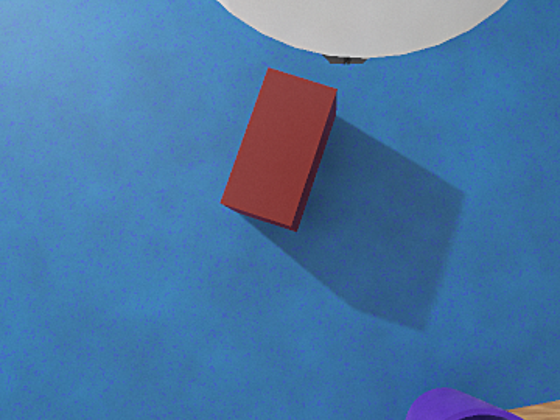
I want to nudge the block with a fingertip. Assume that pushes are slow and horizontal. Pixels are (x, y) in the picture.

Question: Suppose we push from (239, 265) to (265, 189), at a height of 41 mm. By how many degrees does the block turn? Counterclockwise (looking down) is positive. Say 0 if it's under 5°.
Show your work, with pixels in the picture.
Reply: In the picture, it goes mostly up.
The center of mass is at (283, 155). Projected to the push's height, it's at (280, 147).
The push's line passes through the center of mass.
Pushing up, through the center of mass, slides it with almost no turn.
Answer: 0
